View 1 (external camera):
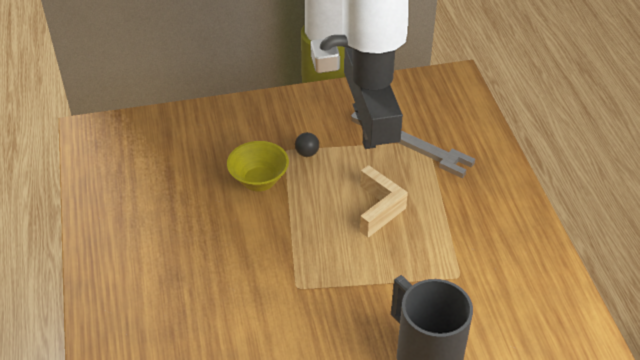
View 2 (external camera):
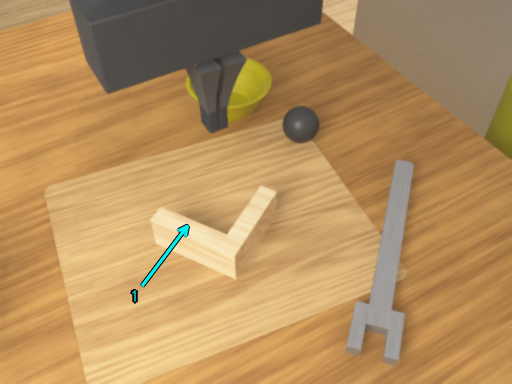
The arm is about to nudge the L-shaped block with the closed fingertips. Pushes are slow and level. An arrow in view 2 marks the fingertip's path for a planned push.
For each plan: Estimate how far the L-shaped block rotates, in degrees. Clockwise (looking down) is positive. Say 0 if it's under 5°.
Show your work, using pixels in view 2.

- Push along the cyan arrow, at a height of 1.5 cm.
Center of mass: [222, 234]
Path: [142, 285] to [187, 226]
Looking along the push, its line passes 3.1 cm left of the center of mass.
Pushing on the left turns it clockwise.
Answer: 28
